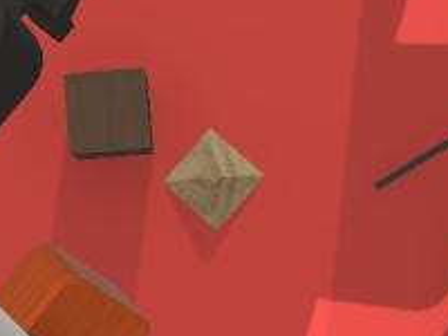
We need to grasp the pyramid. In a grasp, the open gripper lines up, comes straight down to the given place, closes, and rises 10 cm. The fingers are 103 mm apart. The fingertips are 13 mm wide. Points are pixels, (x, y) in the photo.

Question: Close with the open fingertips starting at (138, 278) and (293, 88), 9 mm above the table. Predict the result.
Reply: It slips out of the fingers as they lift.
